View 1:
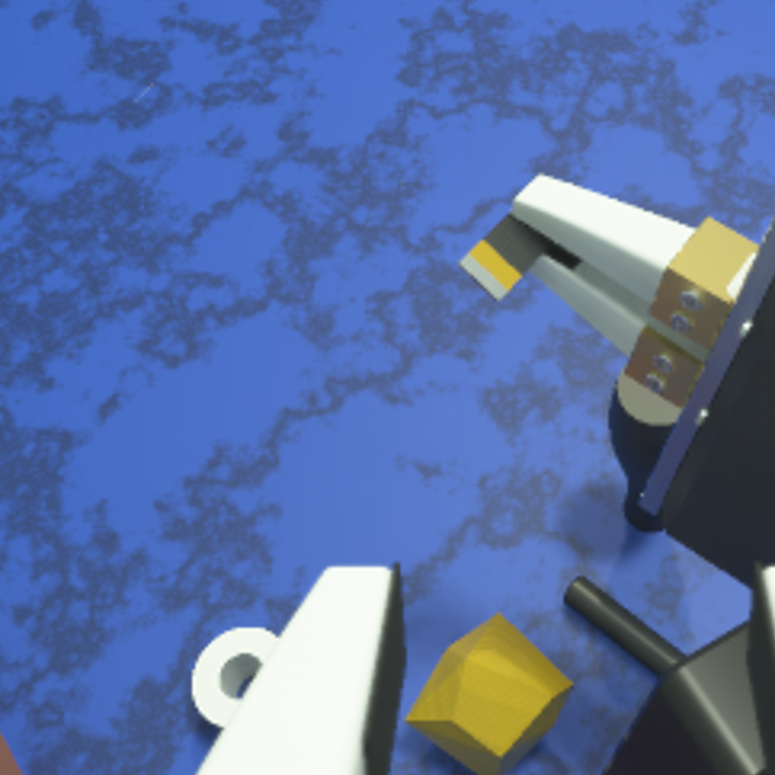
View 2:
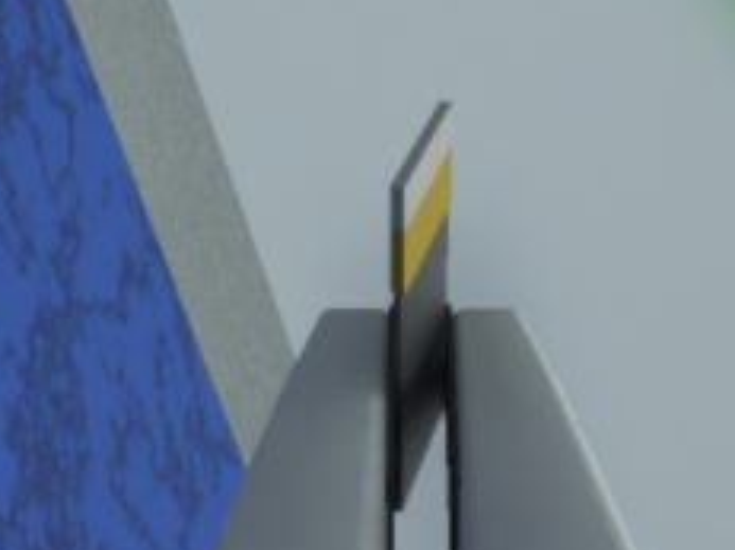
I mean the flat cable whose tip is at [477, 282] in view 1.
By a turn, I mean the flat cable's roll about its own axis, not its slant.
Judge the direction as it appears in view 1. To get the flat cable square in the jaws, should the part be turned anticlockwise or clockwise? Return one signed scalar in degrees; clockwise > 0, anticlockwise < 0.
-18

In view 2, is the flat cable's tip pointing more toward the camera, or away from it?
Toward

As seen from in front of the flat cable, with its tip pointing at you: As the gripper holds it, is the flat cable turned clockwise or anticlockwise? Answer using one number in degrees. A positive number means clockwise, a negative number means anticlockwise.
18

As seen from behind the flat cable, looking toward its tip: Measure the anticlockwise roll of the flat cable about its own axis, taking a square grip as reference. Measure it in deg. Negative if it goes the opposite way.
18
